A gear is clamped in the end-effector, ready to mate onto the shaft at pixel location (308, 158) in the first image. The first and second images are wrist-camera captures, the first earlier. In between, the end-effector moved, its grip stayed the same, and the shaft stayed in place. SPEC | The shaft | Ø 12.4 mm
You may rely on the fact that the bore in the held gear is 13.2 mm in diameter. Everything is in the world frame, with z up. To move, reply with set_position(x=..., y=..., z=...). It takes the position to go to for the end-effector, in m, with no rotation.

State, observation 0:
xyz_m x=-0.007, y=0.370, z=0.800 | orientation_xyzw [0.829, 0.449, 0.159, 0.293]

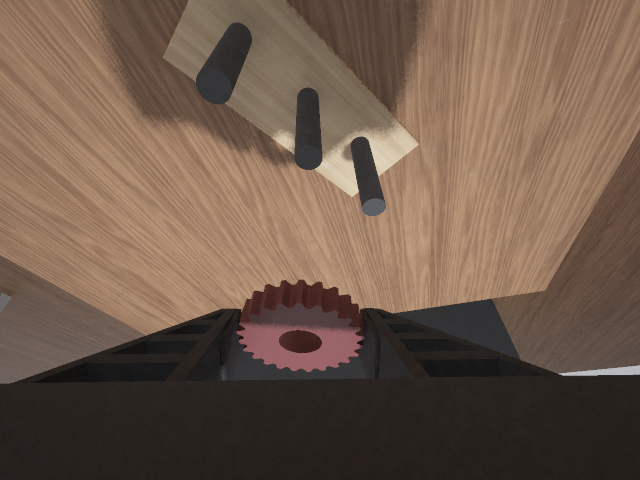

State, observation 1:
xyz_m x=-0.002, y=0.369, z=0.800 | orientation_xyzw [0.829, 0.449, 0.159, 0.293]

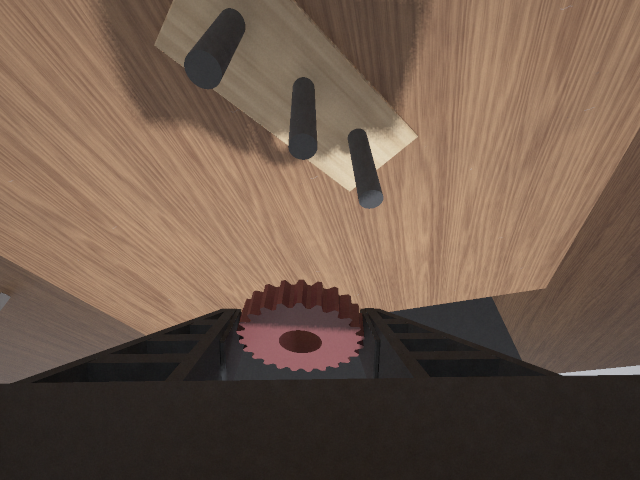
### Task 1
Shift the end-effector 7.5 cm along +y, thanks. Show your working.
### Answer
Now at x=-0.002, y=0.369, z=0.800
Move by x=0.000, y=0.075, z=0.000
x: -0.002 + 0.000 = -0.002
y: 0.369 + 0.075 = 0.444
z: 0.800 + 0.000 = 0.800
Final answer: set_position(x=-0.002, y=0.444, z=0.800)
